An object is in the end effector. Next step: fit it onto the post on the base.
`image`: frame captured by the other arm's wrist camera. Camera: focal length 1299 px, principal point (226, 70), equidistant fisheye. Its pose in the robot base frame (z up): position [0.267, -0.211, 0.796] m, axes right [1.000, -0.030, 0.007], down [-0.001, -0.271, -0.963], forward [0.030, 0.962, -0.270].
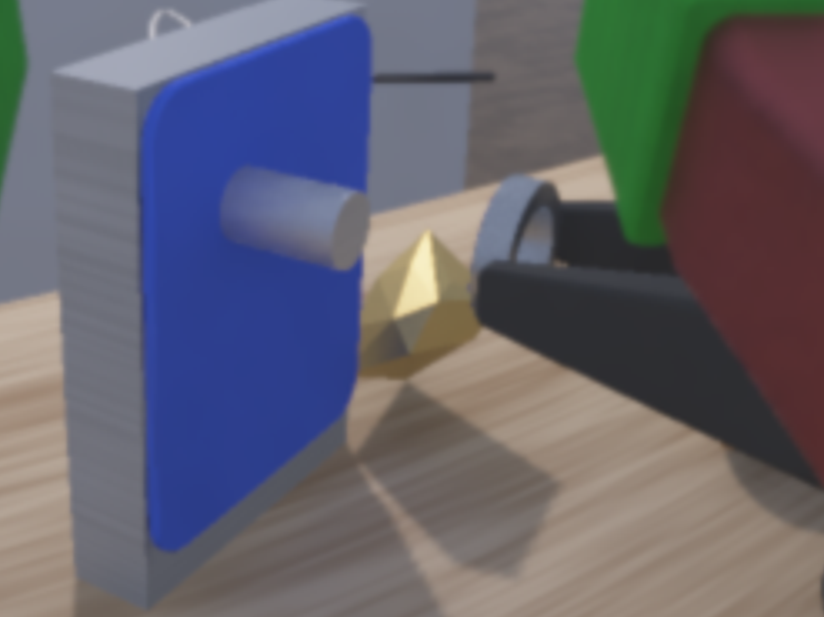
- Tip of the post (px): (351, 231)
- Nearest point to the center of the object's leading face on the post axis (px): (502, 268)
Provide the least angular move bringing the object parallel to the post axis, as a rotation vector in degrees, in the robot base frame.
[0, 0, 0]
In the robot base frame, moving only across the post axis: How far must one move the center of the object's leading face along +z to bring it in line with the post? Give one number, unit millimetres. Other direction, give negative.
-4.1
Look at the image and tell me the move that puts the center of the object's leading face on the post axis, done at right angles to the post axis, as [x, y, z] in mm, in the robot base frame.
[1.1, 1.6, -4.1]
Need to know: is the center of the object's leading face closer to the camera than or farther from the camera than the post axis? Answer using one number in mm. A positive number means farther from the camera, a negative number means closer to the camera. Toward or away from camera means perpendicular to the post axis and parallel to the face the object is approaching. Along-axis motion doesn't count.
-3.5
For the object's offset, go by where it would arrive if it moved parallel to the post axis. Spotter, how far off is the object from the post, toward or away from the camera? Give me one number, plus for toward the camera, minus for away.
+3.5 mm
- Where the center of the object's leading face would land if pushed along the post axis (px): (346, 212)
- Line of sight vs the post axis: 64°
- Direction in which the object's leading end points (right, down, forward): [-0.83, -0.16, 0.54]
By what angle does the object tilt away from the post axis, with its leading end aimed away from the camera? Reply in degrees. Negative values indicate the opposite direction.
0
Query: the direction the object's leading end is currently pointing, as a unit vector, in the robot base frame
[-0.81, 0.59, 0.00]
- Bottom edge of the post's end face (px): (341, 270)
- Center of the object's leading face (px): (500, 249)
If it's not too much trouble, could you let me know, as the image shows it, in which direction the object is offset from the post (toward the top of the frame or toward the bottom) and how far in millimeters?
Toward the top of the frame, 2.9 mm
